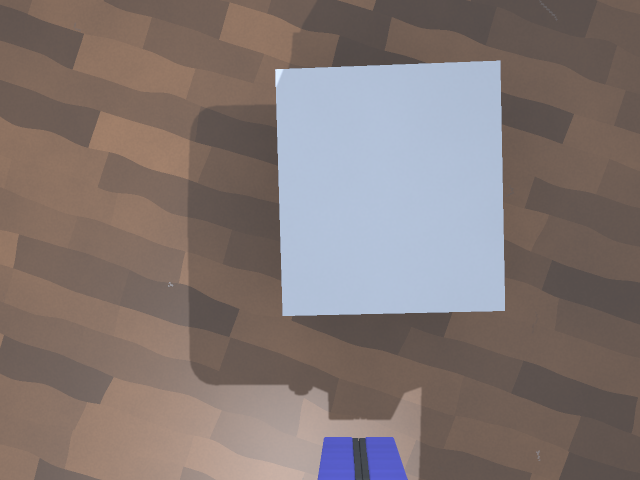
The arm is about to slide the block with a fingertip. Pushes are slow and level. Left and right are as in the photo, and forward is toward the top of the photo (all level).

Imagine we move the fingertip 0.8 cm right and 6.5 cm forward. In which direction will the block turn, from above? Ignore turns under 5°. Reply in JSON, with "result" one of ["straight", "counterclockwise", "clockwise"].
{"result": "straight"}

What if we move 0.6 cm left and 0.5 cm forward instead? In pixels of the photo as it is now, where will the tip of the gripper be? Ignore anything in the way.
(337, 439)

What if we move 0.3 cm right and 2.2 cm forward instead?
(367, 383)
